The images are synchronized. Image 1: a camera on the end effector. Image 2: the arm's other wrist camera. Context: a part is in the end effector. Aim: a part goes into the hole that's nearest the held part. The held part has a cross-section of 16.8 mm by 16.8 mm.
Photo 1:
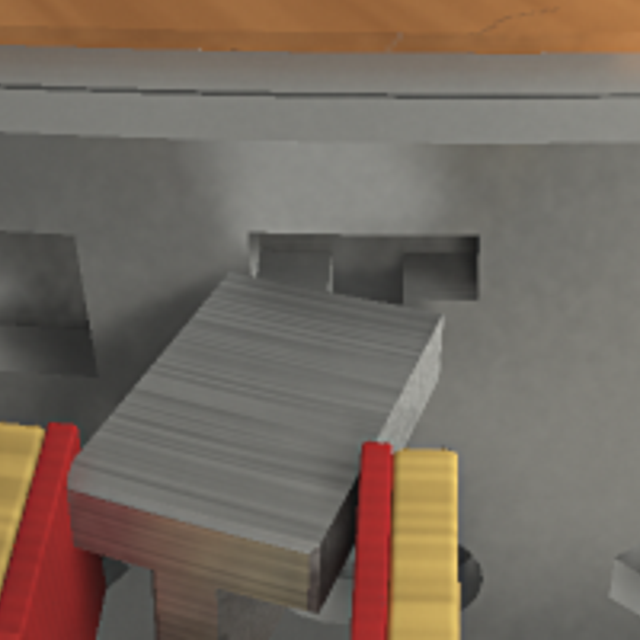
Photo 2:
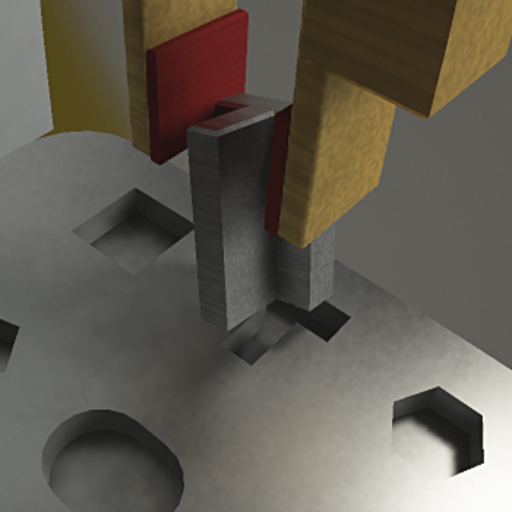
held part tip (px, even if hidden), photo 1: (333, 380)
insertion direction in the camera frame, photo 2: [0.00, 0.64, 0.77]

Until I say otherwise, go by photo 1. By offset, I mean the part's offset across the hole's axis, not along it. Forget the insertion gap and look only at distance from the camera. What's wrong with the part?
Too far from the camera.

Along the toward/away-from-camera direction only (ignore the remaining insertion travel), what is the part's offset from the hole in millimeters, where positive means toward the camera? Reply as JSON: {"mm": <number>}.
{"mm": -2.6}
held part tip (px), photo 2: (253, 302)
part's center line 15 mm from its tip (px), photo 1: (264, 491)
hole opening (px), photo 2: (272, 320)
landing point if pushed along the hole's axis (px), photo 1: (337, 341)
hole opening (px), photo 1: (365, 319)
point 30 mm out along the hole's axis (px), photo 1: (346, 625)
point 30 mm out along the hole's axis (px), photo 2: (293, 165)

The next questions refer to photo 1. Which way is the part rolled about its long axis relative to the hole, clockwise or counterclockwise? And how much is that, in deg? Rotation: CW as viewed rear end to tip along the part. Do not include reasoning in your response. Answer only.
1 deg clockwise
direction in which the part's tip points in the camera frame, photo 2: [0.07, 0.85, 0.53]

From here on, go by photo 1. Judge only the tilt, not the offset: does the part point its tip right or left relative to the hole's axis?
right
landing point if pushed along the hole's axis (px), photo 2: (251, 321)

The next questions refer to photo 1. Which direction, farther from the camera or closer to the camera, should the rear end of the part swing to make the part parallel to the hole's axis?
farther

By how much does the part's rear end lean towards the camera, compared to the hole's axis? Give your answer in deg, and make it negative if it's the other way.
+10

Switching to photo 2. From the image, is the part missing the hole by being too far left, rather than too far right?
Yes

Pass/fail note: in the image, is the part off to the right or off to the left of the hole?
Off to the left
